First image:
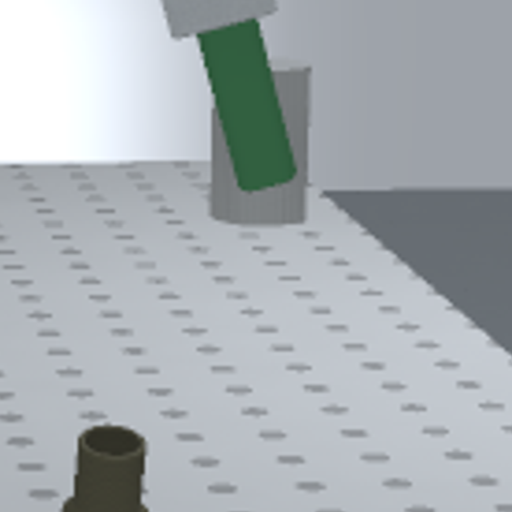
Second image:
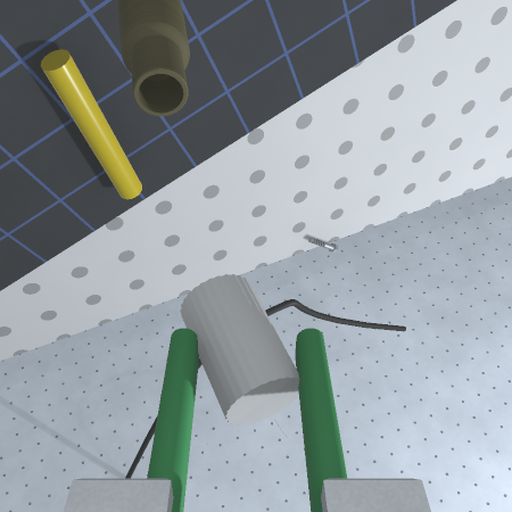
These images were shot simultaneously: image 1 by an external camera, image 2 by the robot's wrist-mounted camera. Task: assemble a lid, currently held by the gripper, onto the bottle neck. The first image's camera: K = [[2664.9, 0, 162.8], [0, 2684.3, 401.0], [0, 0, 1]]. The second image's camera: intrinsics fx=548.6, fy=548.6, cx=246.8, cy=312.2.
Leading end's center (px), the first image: [257, 216]
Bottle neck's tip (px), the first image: [112, 441]
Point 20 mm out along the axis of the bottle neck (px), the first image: [120, 357]
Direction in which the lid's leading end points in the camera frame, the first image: [-0.02, 0.96, 0.26]
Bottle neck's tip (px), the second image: [161, 94]
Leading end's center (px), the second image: [216, 300]
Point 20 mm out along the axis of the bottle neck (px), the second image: [167, 145]
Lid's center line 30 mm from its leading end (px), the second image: [263, 397]
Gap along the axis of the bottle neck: 49.5 mm
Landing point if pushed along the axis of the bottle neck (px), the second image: [195, 167]
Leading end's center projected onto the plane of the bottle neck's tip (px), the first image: [233, 427]

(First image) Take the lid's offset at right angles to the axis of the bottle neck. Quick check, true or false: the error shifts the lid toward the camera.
False

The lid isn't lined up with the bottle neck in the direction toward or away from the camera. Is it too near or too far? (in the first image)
Too far

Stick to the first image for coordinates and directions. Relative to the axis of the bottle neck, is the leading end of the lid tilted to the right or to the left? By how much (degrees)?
Right, 5°

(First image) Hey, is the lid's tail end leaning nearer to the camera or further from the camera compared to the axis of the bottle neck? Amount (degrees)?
Further, 13°

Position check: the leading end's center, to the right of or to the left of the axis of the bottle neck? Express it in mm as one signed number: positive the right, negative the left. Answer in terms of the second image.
6.6

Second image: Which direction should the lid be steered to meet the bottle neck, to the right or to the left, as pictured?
It should be steered to the left.
